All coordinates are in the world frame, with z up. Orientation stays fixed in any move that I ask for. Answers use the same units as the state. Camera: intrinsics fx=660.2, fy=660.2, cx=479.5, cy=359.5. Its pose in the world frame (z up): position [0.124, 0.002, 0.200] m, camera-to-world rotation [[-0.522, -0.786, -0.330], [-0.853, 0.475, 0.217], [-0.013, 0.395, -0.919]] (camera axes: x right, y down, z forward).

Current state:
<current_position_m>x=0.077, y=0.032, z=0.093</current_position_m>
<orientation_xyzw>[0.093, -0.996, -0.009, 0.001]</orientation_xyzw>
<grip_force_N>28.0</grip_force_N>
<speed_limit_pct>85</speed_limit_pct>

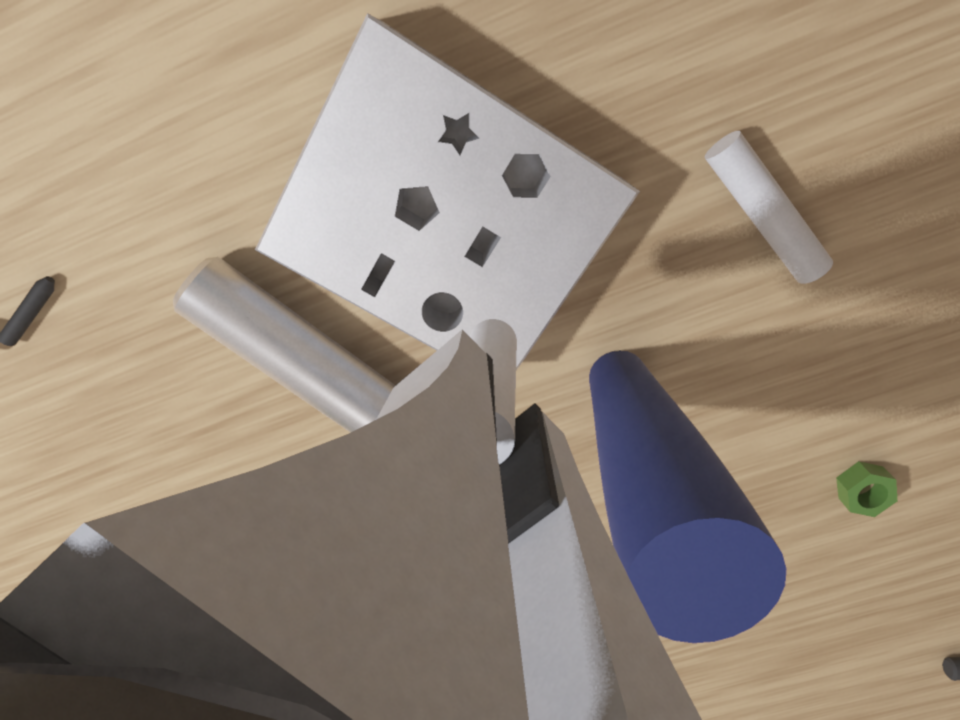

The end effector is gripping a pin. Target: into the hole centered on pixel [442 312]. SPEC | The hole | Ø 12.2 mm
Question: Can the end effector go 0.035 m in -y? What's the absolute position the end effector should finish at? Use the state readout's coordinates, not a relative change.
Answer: x=0.077, y=-0.003, z=0.093
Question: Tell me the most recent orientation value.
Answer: [0.093, -0.996, -0.009, 0.001]
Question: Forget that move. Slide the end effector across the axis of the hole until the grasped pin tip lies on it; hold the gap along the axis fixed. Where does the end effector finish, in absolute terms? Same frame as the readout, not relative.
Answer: x=0.080, y=0.047, z=0.093
